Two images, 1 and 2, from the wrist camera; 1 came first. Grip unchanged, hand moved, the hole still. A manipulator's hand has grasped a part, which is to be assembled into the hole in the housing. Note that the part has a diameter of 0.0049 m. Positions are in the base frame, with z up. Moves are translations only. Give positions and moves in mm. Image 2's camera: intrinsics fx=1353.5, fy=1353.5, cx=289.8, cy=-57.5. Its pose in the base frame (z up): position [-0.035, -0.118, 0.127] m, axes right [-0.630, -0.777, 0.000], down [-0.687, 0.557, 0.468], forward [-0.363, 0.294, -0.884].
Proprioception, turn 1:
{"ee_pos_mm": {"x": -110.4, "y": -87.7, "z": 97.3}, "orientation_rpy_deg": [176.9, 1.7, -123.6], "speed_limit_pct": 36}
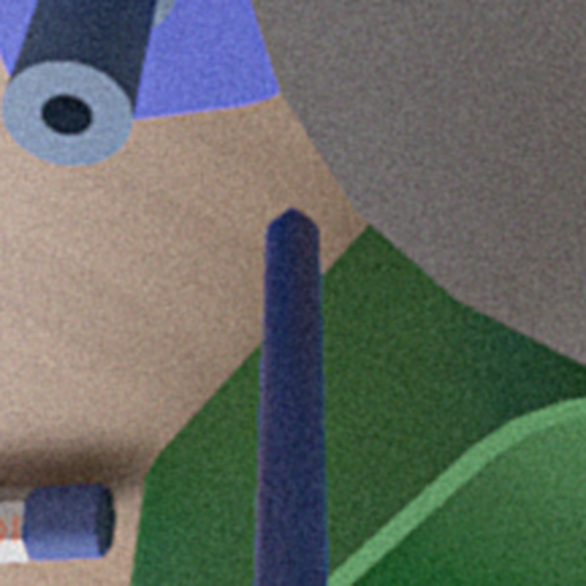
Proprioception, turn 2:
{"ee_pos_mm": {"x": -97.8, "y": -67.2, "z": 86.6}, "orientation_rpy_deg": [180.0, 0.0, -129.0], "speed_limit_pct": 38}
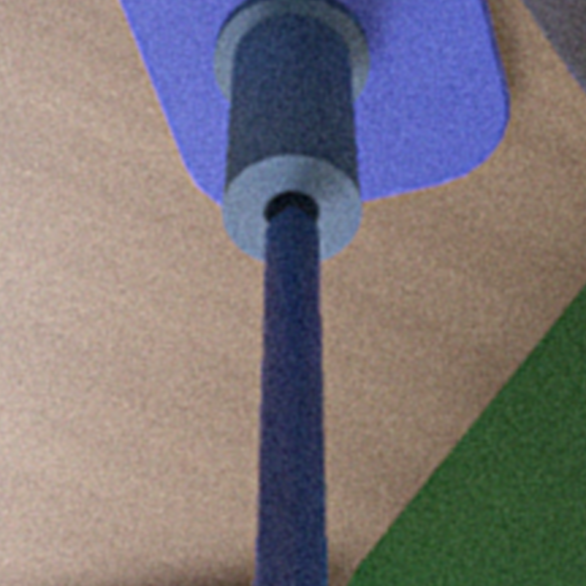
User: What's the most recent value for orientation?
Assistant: [180.0, 0.0, -129.0]
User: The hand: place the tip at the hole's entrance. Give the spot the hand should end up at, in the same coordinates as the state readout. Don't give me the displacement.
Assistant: {"x": -97.8, "y": -67.1, "z": 86.4}
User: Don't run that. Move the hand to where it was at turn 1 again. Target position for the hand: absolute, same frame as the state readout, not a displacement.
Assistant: {"x": -110.4, "y": -87.7, "z": 97.3}
